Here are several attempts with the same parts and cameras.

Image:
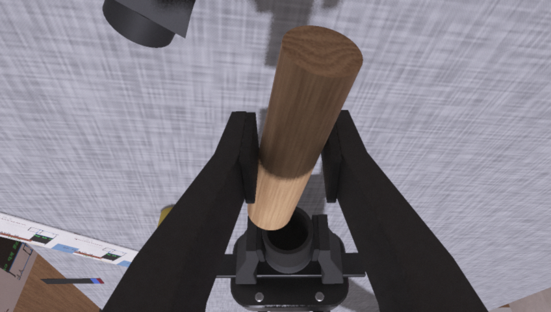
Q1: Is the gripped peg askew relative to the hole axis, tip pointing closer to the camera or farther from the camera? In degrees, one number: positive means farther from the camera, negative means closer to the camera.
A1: -5.1
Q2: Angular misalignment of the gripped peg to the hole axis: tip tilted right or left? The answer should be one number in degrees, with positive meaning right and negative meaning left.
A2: -12.7

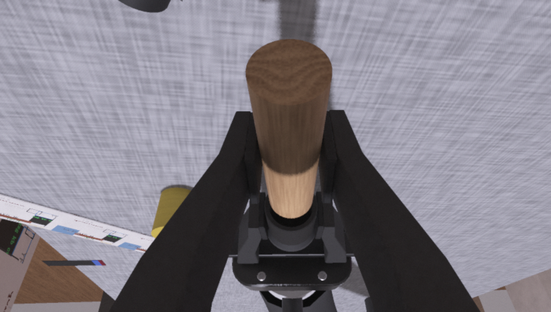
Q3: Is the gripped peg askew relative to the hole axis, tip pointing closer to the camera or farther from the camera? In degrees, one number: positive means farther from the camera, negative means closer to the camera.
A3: 0.2
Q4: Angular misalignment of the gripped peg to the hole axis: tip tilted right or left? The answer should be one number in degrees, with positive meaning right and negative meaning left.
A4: 0.2

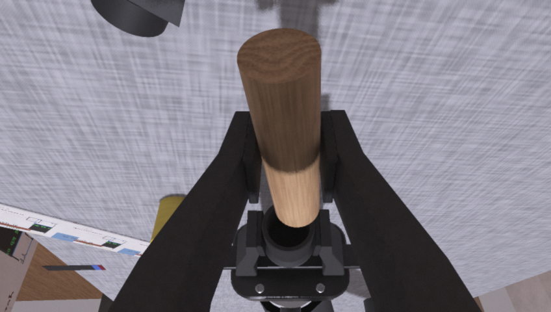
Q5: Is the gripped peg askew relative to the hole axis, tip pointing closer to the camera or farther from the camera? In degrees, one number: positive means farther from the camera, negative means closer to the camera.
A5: -6.7
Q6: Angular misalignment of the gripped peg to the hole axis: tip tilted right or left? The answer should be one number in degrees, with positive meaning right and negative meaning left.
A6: 3.8

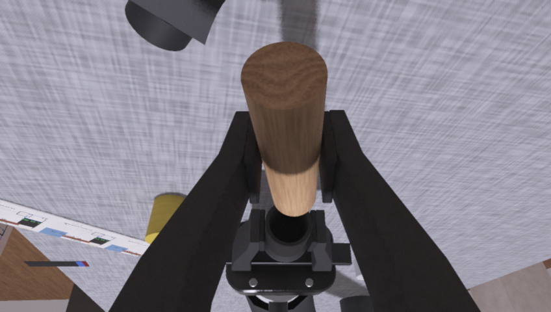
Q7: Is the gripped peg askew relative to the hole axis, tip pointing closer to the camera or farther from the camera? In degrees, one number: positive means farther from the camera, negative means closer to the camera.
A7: 2.7
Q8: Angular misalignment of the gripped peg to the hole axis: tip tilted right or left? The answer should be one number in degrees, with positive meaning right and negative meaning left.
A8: 5.8

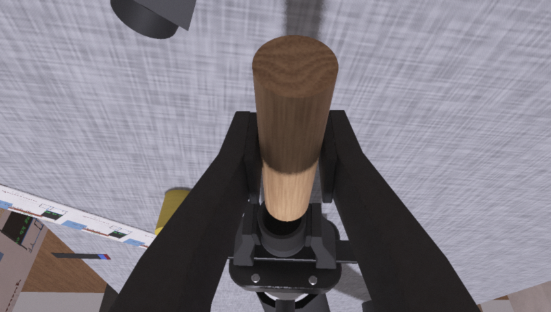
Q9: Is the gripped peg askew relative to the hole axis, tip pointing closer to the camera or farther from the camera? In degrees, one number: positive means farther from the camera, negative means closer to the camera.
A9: -1.7
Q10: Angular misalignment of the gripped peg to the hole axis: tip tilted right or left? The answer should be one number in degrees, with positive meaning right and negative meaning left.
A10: -2.3
